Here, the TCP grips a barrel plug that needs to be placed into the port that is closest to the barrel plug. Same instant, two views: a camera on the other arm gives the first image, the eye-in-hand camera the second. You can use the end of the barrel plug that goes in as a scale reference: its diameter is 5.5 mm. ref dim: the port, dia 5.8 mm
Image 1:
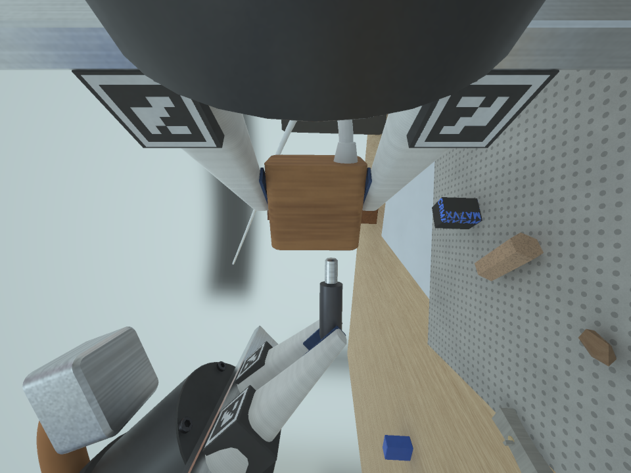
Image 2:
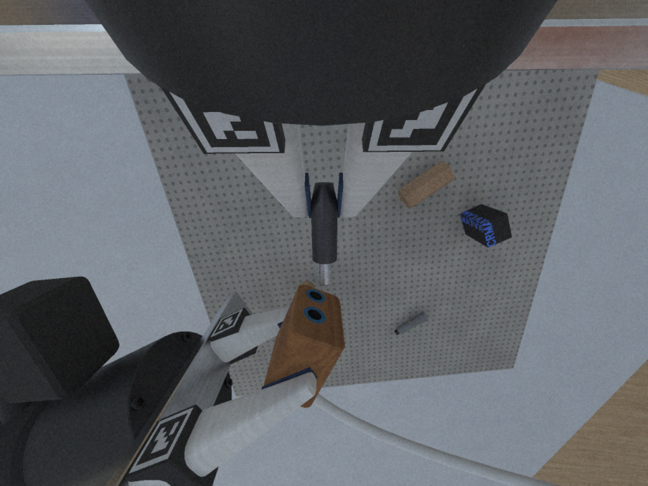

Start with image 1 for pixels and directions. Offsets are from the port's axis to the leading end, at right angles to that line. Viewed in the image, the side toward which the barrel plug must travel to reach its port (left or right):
Right
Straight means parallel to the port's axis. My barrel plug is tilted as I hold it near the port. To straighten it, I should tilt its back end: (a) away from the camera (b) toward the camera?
a
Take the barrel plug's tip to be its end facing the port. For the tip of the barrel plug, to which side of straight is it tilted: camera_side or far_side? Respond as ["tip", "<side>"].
["tip", "far_side"]
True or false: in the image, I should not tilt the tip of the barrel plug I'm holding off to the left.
True
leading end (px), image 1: (331, 258)
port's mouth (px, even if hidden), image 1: (340, 240)
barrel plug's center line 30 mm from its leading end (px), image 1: (330, 326)
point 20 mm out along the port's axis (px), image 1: (337, 279)
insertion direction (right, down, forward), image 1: [0.01, -0.88, -0.47]
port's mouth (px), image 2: (315, 295)
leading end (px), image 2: (324, 283)
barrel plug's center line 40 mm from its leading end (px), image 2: (324, 184)
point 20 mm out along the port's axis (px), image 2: (334, 257)
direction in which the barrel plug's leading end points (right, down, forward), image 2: [0.01, 0.94, 0.35]
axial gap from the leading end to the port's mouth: 9 mm
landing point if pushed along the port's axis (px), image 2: (316, 300)
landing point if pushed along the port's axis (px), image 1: (332, 240)
